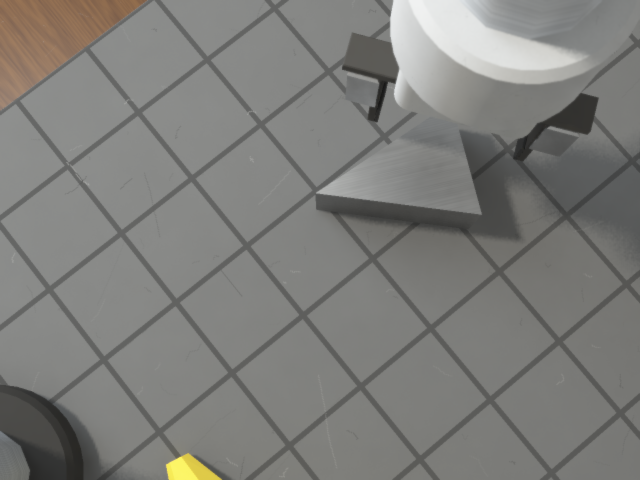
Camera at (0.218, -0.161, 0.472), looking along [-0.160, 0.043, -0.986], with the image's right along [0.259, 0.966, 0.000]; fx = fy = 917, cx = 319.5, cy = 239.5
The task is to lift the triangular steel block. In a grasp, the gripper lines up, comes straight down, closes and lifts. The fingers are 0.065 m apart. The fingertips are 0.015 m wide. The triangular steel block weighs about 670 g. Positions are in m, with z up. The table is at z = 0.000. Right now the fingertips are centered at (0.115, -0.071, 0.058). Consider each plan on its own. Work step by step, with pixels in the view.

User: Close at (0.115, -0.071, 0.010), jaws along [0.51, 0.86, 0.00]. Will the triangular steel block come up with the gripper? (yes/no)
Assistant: Open fingertips: (375, 136) and (496, 169)
Their height above the table: 0.010 m
Way in: clear.
The fingers overlap it by 0.030 m from their tips.
They meet a corner or a slope.
That's too steep for friction to hold.
Answer: no

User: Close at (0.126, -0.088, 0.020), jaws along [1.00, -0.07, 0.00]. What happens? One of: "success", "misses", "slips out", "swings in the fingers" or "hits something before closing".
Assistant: Open fingertips: (398, 116) and (425, 239)
Their height above the table: 0.020 m
Way in: clear.
The fingers overlap it by 0.020 m from their tips.
Width at the pads: 0.043 m
Once gripped, the pads press on it about 20° from head-on.
Weight: about 670 g
Center of mass: (412, 179), 0.000 m horizontally from the middle of where it's gripped
The pads can hold that.
Answer: success
